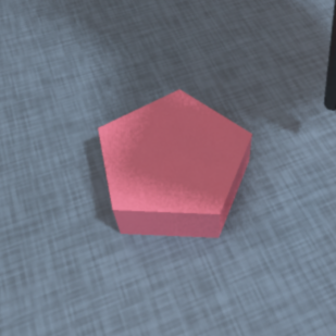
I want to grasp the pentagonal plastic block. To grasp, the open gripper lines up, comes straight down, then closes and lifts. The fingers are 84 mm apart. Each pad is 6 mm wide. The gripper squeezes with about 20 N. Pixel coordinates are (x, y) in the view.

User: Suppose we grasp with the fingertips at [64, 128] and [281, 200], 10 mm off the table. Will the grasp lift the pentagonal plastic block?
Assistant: Yes.
